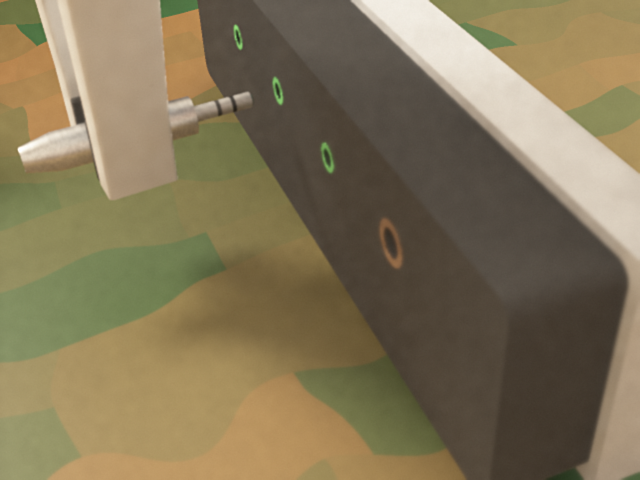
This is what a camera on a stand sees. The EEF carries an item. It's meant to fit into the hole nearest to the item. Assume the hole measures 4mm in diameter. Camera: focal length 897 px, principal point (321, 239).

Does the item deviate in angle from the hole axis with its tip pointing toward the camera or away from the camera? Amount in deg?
away, 2 degrees
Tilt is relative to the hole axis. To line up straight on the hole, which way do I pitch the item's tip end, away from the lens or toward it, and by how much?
Toward the lens, 2°
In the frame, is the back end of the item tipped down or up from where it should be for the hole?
down
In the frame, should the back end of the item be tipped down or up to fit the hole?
up
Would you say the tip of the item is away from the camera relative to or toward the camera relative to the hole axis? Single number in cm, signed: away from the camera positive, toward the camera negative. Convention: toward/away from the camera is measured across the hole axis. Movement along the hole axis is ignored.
0.02
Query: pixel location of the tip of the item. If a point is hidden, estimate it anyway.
(252, 99)
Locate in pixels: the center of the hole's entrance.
(277, 90)
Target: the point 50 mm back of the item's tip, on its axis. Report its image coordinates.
(28, 159)
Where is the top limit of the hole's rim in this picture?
(275, 82)
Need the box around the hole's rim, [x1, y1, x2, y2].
[274, 82, 281, 99]
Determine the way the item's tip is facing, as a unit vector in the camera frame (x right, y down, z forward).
[0.91, -0.29, 0.29]
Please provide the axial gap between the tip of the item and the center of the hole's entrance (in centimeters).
0.62 cm
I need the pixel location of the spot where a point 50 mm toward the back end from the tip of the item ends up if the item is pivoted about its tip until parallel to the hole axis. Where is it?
(25, 151)
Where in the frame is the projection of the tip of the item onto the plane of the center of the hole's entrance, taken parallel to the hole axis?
(278, 93)
